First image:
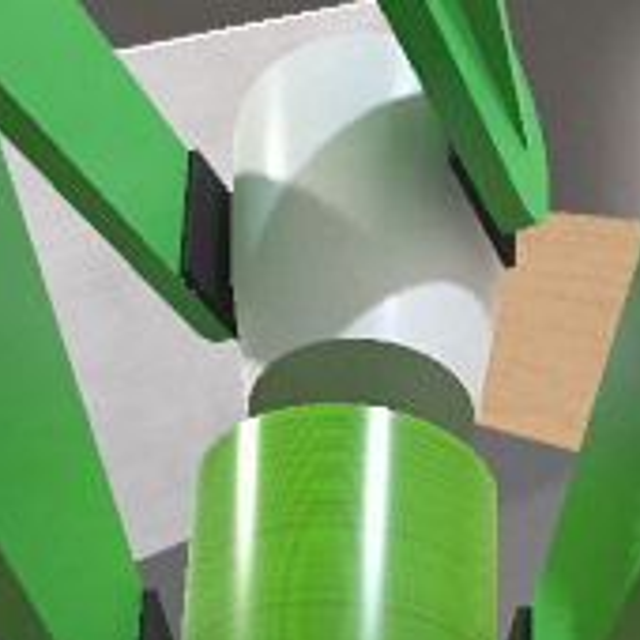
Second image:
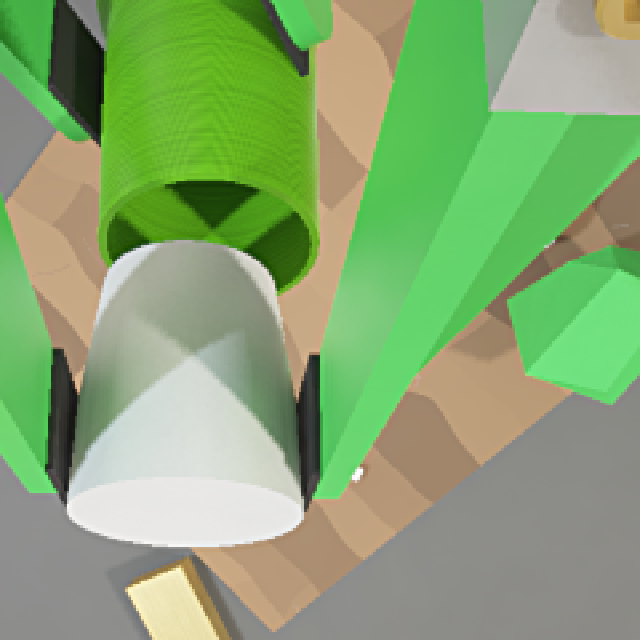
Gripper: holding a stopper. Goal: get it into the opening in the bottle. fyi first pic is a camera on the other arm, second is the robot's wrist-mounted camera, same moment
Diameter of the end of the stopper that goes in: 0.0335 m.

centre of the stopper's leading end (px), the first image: (361, 420)
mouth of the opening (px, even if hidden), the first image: (346, 504)
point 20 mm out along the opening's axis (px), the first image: (352, 364)
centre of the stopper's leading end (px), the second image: (190, 293)
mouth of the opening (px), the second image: (209, 250)
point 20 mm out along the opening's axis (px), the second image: (207, 361)
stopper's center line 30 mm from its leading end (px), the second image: (186, 469)
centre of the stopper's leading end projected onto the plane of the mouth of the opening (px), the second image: (191, 241)
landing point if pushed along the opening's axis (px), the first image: (359, 488)

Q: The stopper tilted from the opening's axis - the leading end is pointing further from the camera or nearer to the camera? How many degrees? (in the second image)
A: 0 degrees

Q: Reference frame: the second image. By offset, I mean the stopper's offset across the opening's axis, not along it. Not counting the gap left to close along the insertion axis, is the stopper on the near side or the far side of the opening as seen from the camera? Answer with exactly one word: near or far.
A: near

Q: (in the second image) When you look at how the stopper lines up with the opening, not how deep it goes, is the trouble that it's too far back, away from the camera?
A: No

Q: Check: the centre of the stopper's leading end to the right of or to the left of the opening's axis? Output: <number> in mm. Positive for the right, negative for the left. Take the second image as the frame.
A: -3
